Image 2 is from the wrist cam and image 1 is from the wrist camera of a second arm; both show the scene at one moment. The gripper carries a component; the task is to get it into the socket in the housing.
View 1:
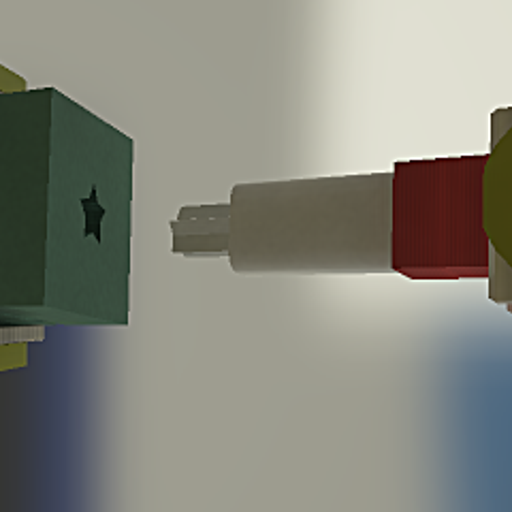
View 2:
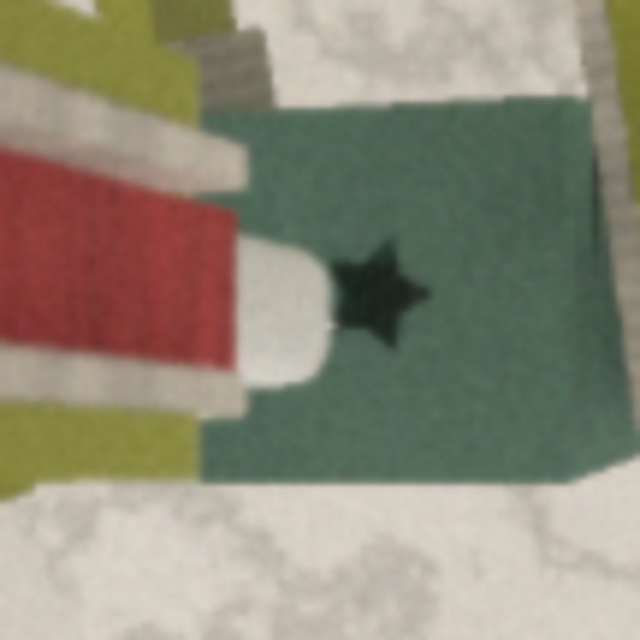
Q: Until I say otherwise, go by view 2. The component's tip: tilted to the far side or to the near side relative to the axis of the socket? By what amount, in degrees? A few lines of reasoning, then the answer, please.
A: If it were straight, the component would be seen about 18° from end-on
It's seen about 19° from end-on
Its rear end leans 19 - 18 = 1° to the far side, so its tip points to the near side
Final answer: 1 degree to the near side

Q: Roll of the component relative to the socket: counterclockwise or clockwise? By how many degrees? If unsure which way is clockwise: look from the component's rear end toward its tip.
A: 0 degrees

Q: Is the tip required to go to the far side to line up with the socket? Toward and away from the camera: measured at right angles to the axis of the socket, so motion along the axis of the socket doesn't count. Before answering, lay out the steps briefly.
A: View 2: tip at x=289, y=324, socket at x=374, y=294
View 1: tip at x=179, y=233, socket at x=92, y=215
Let g be the gap along the axis, d the offset away from view 2's camera, and s the offset downward in view 2
s ≈ 1.2 mm
In view 2 it looks 4.3 mm out along the axis: 0.27 g + 0.96 d - 0.01 s = 4.3
In view 1 it looks 7.9 mm out along the axis: 0.91 g - 0.06 d + 0.4 s = 7.9
Solving: g = 8.3 mm, d = 2.2 mm
Final answer: No

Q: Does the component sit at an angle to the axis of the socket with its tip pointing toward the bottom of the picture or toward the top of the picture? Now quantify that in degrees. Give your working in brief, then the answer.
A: Tip at x=289, y=324
30 mm back along its center line: x=48, y=281
If it were straight, that would be at x=60, y=345
The difference has a component of 65.5 px toward the top of the picture
At about 25.36 px/mm, that's 65.5 / 25.36 = 2.6 mm
Its rear end leans asin(2.6 / 30) = 5° that way, so its tip points toward the bottom of the picture
Final answer: 5 degrees down

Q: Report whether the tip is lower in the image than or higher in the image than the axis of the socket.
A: Lower

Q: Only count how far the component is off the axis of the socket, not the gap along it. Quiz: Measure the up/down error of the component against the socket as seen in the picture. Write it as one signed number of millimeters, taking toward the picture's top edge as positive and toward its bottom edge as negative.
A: -1.2 mm
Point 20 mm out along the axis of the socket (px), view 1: x=304, y=201
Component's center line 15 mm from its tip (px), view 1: x=343, y=225
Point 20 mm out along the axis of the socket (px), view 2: x=253, y=302
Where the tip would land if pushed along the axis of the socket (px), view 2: x=337, y=320
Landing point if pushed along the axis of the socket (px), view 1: x=97, y=237
